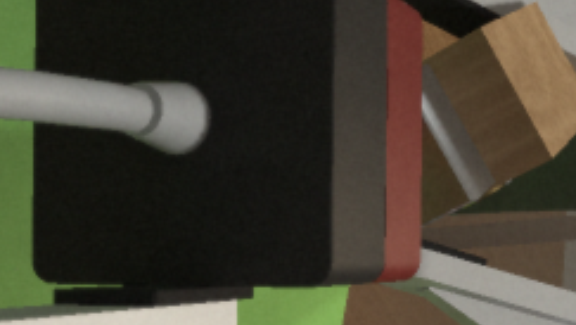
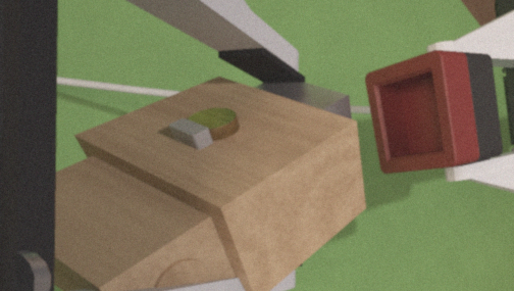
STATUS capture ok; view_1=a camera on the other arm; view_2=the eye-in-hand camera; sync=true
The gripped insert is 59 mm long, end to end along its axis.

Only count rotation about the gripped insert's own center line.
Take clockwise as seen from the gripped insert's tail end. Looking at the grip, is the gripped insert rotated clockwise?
yes

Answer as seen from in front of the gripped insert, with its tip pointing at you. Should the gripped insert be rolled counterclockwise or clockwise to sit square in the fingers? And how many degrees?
clockwise, 24.0°
